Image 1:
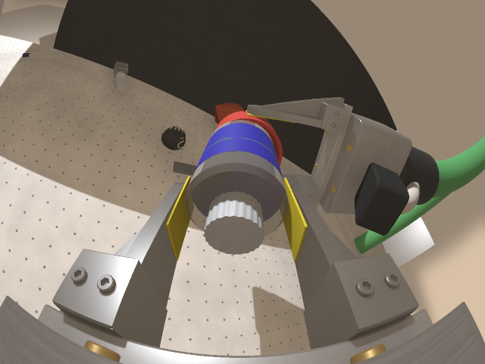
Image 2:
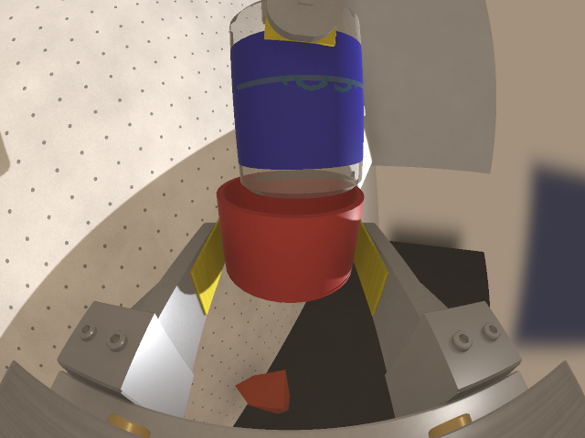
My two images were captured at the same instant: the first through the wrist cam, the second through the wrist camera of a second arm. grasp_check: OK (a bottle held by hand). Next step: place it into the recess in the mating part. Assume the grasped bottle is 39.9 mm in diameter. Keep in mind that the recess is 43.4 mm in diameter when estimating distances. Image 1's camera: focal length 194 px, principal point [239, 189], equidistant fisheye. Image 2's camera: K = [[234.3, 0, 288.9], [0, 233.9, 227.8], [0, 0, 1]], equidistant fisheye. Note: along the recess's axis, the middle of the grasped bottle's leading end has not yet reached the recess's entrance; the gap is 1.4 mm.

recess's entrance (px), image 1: [244, 155]
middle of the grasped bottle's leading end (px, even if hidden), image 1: [240, 150]
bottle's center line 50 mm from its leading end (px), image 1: [236, 204]
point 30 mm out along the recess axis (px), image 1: [245, 179]
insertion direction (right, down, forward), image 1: [0.01, -0.54, 0.84]
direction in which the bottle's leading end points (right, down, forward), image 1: [0.04, -0.59, 0.81]
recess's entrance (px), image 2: [290, 187]
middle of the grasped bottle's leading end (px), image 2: [301, 181]
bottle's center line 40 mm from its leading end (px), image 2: [296, 60]
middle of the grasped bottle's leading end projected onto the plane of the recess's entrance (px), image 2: [301, 184]
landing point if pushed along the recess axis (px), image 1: [240, 149]
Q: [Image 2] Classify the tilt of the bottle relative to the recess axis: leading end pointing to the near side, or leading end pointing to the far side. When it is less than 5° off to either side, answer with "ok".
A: ok
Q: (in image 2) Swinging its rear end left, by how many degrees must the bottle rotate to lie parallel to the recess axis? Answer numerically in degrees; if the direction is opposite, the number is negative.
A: -4
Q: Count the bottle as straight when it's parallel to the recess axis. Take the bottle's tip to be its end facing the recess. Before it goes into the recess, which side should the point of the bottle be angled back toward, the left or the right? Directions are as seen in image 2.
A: It should be angled back toward the left.
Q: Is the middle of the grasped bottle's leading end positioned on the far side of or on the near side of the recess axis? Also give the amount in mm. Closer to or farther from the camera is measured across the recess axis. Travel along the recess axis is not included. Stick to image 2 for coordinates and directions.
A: far side, 3.3 mm
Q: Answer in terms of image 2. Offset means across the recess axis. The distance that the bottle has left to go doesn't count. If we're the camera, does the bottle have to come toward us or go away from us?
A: toward us
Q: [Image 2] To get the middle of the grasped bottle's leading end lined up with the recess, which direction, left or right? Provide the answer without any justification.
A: left
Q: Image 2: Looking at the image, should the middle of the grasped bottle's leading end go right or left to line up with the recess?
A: left
